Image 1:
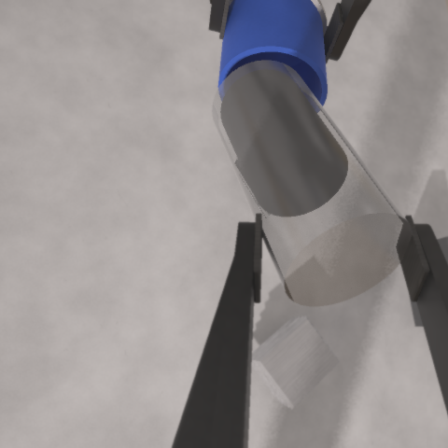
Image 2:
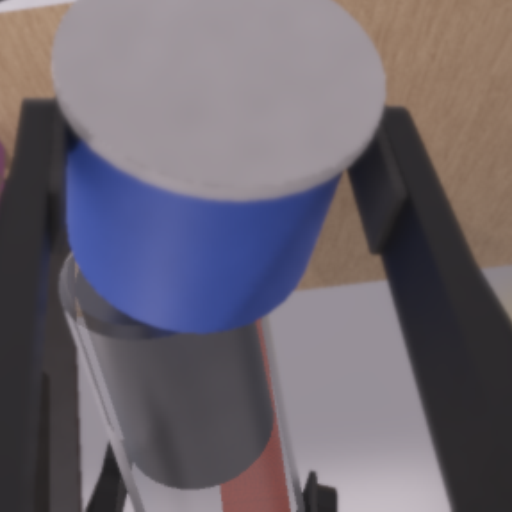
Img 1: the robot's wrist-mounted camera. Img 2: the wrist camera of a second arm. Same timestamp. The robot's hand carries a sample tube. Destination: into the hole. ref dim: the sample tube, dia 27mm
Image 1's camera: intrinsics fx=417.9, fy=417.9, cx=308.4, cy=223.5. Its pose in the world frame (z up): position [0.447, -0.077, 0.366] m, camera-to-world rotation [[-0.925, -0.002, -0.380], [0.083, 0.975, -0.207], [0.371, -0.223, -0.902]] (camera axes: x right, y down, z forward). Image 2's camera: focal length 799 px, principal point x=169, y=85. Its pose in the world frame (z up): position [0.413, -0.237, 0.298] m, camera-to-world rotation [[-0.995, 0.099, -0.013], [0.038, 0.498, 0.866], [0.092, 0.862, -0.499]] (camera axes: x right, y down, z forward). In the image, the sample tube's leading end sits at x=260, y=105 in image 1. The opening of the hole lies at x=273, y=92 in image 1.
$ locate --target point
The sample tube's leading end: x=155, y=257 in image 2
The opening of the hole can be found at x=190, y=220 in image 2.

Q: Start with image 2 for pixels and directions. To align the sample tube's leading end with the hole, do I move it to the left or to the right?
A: Right
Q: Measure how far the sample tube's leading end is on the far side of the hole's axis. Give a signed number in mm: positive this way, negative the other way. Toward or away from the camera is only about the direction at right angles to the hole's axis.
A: -2
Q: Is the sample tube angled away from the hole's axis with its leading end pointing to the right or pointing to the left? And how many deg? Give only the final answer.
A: 18° left
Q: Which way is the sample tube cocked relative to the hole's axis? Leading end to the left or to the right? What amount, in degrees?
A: 18° left
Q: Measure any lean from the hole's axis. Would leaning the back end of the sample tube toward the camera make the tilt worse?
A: Yes
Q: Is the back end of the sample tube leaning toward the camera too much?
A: Yes
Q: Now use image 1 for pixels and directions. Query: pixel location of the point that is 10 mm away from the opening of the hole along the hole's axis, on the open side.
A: x=273, y=118
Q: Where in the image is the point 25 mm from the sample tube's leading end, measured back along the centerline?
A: x=291, y=160
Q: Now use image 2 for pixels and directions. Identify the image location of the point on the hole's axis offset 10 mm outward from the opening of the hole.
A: x=182, y=263
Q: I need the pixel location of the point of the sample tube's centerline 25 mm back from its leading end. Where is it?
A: x=189, y=386
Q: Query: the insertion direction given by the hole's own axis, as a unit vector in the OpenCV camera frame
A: [0.09, -0.71, -0.70]
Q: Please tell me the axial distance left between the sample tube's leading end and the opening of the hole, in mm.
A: 7
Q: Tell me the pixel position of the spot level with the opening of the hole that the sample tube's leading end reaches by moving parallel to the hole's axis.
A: x=159, y=226
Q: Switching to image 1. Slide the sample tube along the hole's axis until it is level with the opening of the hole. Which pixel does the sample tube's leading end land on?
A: x=260, y=87
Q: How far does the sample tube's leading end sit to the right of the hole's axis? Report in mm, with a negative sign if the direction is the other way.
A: -4
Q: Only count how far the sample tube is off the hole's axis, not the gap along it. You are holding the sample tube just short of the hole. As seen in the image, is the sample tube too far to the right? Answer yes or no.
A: No
